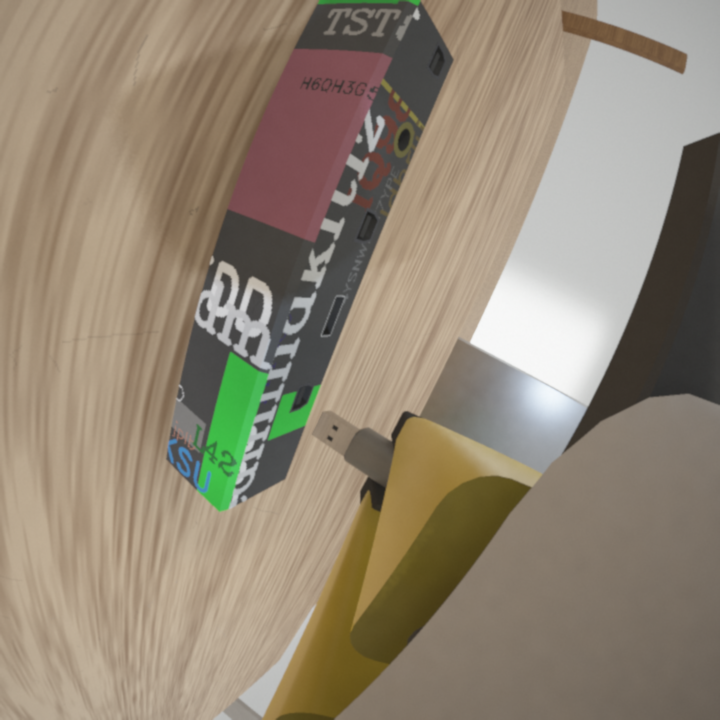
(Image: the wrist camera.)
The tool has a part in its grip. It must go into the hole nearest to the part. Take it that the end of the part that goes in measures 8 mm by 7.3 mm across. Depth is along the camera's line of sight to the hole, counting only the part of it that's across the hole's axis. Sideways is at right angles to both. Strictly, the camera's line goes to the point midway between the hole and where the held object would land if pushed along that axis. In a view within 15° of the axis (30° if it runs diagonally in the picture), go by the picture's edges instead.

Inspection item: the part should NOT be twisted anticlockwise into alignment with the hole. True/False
False
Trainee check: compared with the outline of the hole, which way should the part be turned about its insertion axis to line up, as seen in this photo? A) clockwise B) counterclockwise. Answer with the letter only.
B
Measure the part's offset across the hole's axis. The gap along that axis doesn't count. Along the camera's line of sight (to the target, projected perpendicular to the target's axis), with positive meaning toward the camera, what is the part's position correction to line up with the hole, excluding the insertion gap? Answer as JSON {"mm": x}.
{"mm": -2.6}
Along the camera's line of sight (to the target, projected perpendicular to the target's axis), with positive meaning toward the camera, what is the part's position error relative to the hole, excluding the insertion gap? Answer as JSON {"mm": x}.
{"mm": 2.6}
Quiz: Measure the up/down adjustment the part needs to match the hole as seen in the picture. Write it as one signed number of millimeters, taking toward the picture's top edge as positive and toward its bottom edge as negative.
+2.8 mm
